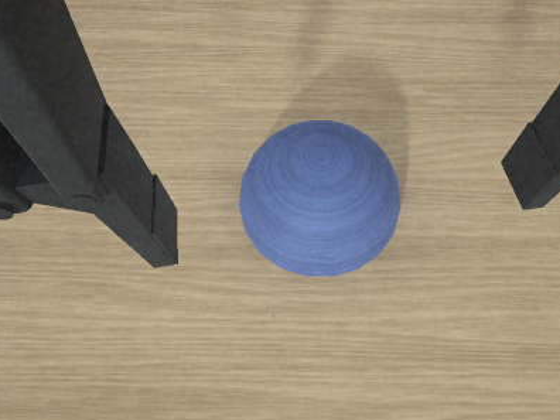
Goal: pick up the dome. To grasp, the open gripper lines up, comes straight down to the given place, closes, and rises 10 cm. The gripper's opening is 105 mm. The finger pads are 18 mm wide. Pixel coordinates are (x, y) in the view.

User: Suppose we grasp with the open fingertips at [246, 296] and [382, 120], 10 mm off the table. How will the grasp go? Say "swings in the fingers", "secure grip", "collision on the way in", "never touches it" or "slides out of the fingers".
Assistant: secure grip
